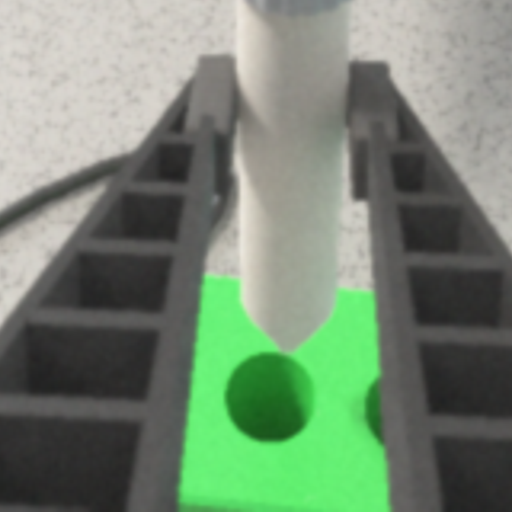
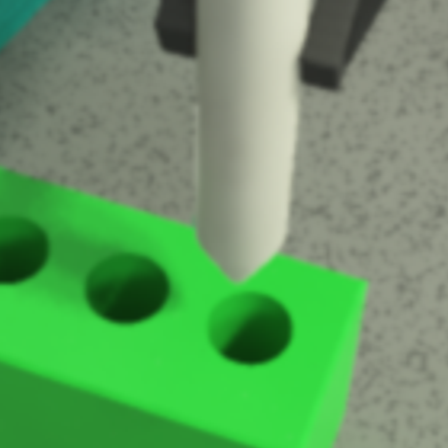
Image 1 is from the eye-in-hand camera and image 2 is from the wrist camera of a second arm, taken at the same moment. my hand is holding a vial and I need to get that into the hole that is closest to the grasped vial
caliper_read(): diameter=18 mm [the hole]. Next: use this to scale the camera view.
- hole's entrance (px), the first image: (270, 396)
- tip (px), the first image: (288, 342)
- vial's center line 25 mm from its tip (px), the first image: (289, 259)
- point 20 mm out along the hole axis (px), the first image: (270, 336)
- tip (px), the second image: (237, 273)
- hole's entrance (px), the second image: (249, 327)
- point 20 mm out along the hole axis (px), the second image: (253, 274)
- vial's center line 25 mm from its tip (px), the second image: (241, 199)
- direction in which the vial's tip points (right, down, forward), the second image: [-0.01, 0.56, 0.83]
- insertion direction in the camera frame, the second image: [0.00, 0.56, 0.83]
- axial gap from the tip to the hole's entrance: 18.5 mm
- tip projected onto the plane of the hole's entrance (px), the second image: (234, 323)
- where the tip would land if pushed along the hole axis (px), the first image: (286, 397)
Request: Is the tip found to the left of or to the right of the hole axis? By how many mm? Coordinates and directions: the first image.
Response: 3.3 mm right
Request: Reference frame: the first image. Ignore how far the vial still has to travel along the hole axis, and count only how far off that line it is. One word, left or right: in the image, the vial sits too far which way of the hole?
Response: right
